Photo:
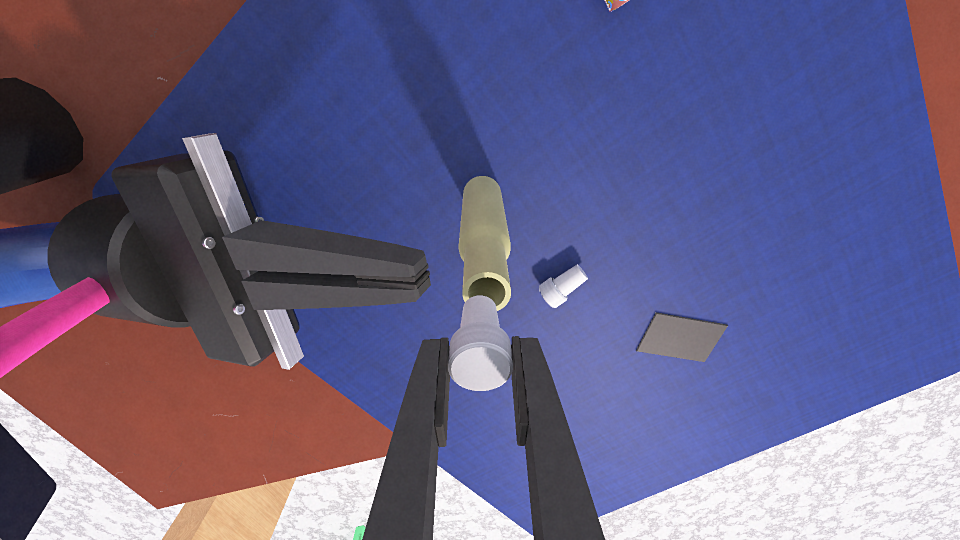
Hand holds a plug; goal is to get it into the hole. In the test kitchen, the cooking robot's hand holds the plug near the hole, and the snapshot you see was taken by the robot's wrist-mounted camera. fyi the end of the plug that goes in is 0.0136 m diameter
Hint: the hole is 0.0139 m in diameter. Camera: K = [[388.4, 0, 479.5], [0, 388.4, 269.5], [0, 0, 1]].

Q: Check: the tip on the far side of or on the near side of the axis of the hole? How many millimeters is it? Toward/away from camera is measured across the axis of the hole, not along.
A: 2.5 mm to the far side
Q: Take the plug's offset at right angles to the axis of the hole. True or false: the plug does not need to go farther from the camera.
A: True
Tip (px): [479, 309]
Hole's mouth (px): [486, 293]
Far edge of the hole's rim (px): [487, 308]
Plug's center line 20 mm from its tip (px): [480, 346]
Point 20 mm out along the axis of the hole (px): [488, 326]
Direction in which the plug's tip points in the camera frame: [-0.01, -0.49, 0.87]
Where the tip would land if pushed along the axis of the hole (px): [479, 299]
